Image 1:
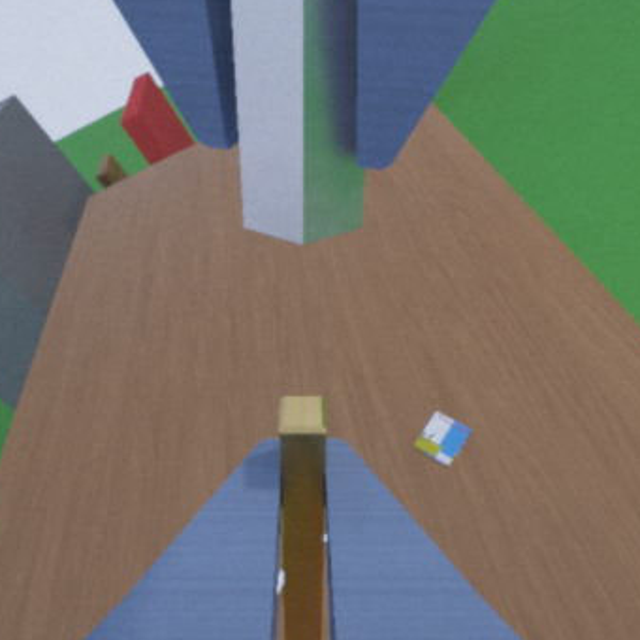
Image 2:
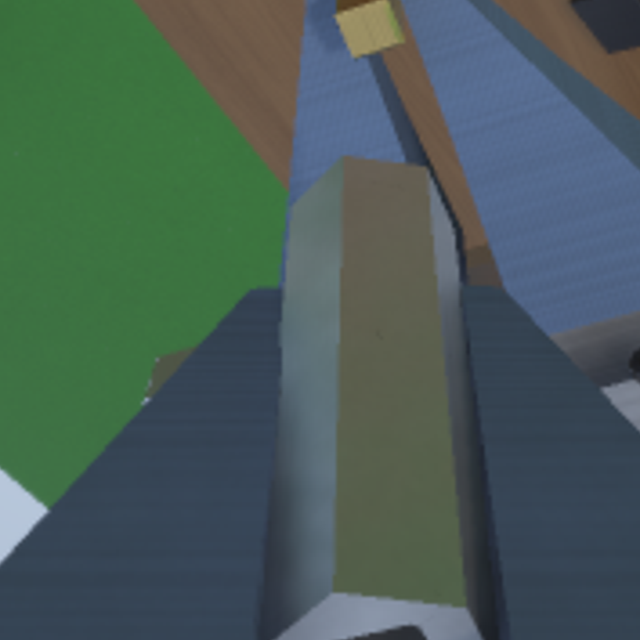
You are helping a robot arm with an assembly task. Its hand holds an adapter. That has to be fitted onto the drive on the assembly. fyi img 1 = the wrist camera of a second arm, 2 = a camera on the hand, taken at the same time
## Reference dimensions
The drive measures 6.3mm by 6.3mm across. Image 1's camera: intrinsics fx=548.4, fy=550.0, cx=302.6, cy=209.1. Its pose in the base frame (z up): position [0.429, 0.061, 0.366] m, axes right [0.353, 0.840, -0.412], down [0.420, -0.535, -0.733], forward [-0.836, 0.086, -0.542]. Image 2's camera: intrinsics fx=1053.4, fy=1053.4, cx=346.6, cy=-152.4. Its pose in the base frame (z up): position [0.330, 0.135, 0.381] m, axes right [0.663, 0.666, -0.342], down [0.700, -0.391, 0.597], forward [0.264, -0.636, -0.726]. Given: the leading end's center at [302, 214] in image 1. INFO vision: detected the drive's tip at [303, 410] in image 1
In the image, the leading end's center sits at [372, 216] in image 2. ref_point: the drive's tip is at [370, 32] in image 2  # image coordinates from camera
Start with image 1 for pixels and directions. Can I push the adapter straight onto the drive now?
Yes. It's lined up and straight, so slide it straight on.
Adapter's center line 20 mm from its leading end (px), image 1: [303, 25]
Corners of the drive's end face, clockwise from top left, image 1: [284, 396], [321, 396], [323, 426], [282, 426]
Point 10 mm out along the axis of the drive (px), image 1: [303, 353]
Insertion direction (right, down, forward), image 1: [0.00, 0.89, 0.45]
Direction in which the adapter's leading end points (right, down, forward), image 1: [0.00, 0.89, 0.45]
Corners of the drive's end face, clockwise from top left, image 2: [339, 20], [384, 6], [400, 44], [356, 58]
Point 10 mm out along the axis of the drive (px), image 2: [370, 83]
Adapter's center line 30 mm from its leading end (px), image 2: [378, 562]
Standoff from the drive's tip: 30 mm
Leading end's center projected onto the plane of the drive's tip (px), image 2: [370, 33]
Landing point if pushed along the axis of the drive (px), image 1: [302, 411]

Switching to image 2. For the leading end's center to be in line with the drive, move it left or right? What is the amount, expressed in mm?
0 mm
